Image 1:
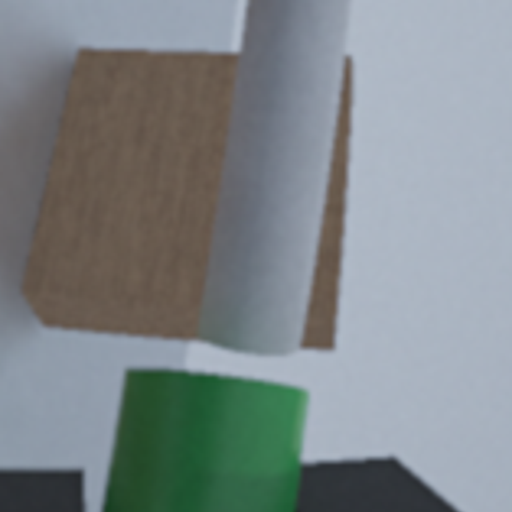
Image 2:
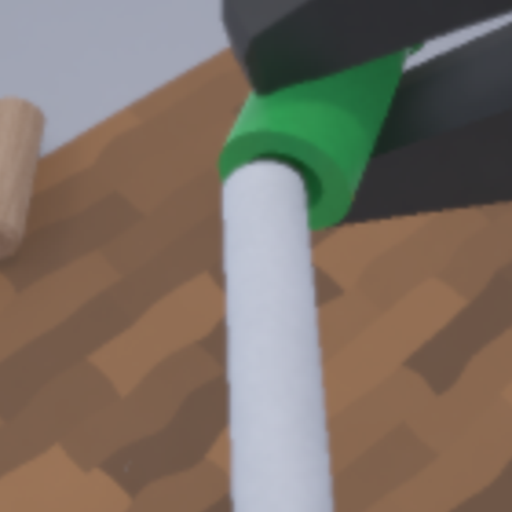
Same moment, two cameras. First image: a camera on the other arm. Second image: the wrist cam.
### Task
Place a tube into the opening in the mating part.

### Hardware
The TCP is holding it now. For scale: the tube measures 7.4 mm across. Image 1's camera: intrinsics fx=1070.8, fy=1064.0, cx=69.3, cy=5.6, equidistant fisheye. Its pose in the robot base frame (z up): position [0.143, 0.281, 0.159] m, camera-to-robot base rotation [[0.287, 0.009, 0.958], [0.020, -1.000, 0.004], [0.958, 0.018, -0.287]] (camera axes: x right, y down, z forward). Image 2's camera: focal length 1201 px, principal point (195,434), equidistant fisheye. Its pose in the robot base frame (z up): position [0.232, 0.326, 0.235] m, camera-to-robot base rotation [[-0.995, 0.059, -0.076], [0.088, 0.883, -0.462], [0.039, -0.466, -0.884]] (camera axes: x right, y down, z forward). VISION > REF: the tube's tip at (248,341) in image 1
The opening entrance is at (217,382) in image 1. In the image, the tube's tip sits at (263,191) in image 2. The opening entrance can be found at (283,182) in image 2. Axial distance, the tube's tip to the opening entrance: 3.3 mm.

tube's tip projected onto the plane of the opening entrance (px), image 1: (241,386)
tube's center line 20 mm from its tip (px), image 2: (274,367)
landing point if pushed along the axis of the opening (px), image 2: (274,167)
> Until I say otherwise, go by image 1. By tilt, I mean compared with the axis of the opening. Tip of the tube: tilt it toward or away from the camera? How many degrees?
Toward, 21°
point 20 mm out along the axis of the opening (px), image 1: (251,117)
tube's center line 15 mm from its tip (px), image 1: (280,135)
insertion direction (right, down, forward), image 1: [-0.17, 0.90, -0.41]
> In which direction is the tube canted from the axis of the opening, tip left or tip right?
left
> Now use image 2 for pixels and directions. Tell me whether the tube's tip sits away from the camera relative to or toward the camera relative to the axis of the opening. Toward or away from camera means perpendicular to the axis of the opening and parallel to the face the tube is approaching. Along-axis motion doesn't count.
toward
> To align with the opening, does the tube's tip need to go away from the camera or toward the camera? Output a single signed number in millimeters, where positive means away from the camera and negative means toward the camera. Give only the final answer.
1
